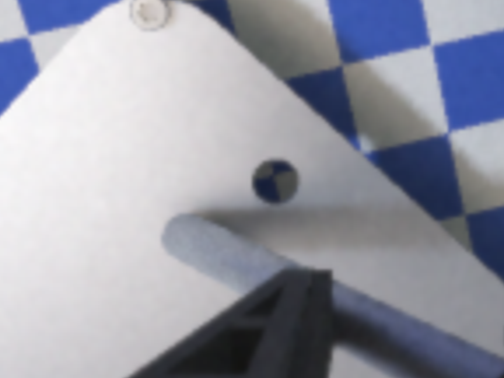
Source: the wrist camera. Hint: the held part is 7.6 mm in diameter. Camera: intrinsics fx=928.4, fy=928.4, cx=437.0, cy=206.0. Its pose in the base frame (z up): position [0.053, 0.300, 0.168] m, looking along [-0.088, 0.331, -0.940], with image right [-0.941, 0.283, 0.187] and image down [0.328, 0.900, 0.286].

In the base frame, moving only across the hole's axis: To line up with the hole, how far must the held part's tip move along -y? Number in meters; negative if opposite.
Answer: 0.0030

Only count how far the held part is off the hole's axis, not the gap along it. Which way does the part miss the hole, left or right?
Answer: left

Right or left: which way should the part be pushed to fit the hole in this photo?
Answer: It should be pushed to the right.

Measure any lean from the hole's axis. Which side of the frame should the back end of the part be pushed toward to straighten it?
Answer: Left

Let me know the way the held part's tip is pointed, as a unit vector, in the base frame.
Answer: [0.48, -0.13, -0.87]

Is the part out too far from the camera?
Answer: Yes

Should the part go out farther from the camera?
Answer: No

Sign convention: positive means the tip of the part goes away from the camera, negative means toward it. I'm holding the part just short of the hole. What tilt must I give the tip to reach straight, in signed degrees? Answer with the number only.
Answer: -5

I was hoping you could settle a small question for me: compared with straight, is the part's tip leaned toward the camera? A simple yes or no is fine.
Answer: No

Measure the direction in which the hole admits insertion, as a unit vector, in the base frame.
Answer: [0.00, 0.00, -1.00]

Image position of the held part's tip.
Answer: (183, 235)

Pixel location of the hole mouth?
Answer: (275, 181)

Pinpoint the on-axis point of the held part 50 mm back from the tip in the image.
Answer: (367, 329)

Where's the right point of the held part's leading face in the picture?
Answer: (205, 234)

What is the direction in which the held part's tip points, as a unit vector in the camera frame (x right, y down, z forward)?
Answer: [-0.65, -0.21, 0.73]

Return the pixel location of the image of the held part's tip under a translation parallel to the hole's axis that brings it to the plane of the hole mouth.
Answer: (184, 231)

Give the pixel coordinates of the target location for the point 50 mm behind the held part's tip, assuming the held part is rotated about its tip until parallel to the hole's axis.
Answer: (152, 377)
